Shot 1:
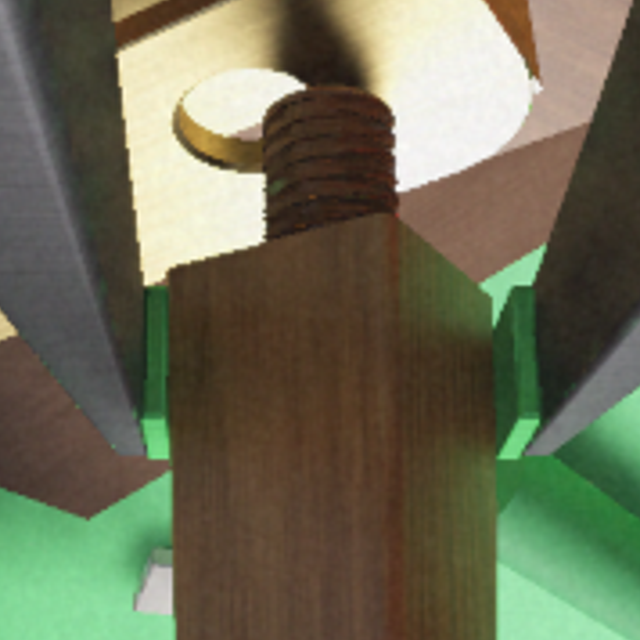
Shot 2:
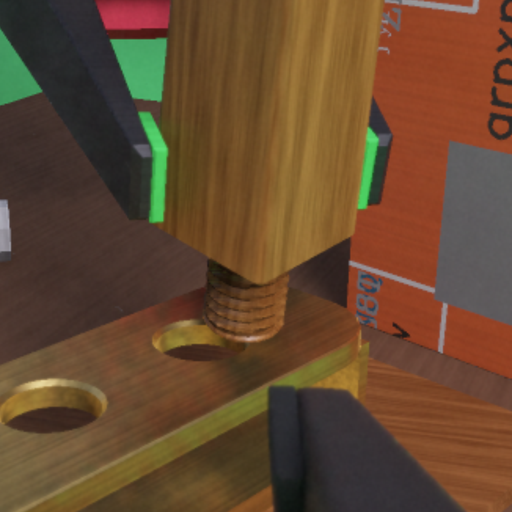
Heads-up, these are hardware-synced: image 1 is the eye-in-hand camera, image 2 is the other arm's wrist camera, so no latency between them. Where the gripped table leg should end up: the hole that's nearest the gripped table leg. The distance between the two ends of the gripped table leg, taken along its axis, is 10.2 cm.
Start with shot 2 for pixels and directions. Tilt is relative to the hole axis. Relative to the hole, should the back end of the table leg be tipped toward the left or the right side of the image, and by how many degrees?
Toward the left side, 4 degrees
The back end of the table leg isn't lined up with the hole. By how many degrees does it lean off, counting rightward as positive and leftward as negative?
+4°
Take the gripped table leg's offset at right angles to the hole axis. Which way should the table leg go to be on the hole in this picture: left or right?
left
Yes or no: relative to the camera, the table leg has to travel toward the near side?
Yes
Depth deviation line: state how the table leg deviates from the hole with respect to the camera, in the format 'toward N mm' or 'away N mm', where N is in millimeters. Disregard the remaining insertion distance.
away 6 mm
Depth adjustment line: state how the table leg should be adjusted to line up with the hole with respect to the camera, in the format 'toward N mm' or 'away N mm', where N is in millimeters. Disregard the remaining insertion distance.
toward 6 mm
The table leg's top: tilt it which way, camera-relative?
Away from the camera.
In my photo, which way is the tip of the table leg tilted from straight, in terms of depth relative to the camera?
Away from the camera
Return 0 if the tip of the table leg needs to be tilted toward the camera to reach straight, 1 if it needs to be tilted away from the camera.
0
